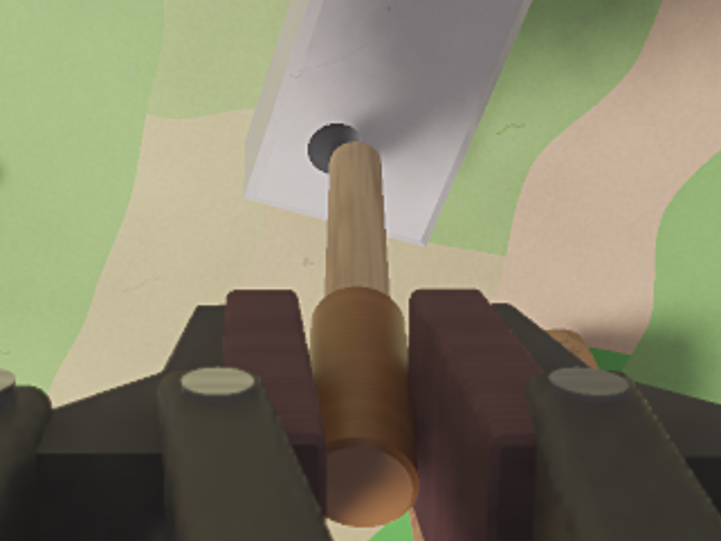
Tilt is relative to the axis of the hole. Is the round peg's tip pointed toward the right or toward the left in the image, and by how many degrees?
Toward the right, 4°
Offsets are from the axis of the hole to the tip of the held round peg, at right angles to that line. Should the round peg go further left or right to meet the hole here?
left
